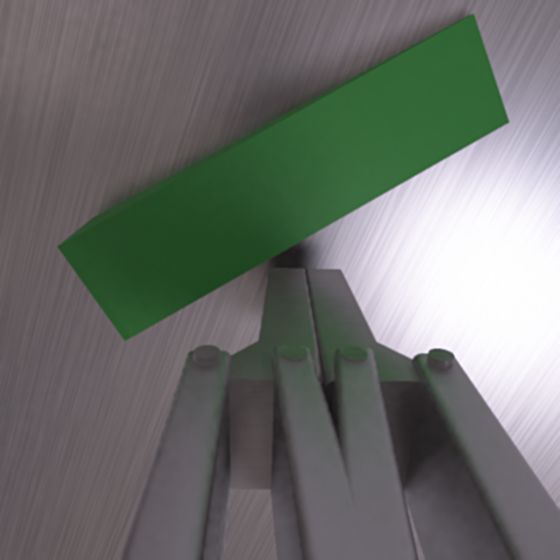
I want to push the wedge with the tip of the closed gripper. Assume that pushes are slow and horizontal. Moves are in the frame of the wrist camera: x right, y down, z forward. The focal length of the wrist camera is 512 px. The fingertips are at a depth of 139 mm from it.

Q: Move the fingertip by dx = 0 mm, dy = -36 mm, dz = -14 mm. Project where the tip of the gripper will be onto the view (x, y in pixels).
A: [306, 166]

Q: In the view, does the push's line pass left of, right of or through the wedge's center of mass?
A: Right of it

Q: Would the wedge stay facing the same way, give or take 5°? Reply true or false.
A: false

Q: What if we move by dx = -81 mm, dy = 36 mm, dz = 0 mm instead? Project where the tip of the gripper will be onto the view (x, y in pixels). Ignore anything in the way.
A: [6, 442]

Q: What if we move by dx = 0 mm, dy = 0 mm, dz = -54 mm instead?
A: [318, 328]

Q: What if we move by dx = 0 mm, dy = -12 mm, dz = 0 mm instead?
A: [303, 264]

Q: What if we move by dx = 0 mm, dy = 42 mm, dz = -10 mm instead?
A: [305, 476]

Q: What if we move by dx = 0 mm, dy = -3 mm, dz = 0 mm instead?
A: [303, 298]
